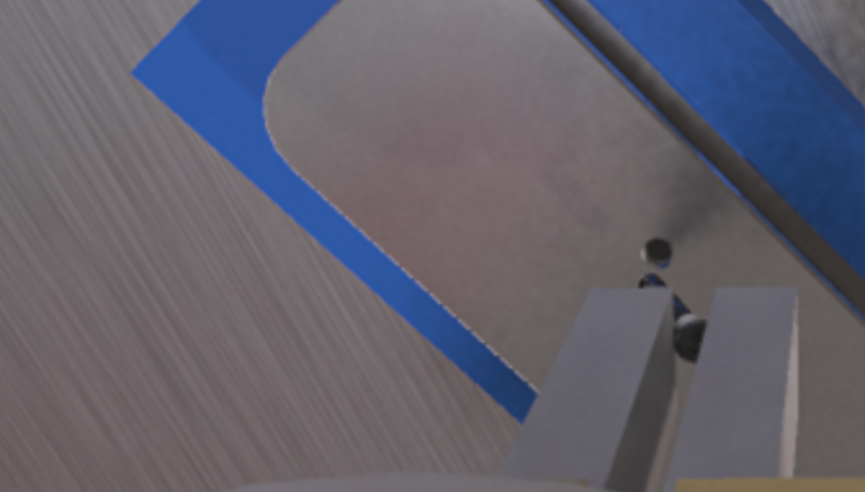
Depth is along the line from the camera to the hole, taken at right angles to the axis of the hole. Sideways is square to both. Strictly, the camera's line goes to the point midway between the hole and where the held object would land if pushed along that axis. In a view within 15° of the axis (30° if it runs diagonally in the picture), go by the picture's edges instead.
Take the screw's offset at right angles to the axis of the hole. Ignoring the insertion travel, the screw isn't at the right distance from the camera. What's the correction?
Bring it closer to the camera.
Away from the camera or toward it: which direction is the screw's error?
Away from the camera.
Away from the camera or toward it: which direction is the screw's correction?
Toward the camera.
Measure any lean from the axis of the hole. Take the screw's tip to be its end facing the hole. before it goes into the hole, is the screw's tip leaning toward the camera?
no
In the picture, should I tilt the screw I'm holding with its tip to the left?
No
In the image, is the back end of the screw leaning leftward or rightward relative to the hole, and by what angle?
Rightward, 16°
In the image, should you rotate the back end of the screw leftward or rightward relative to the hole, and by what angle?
Leftward, 16°
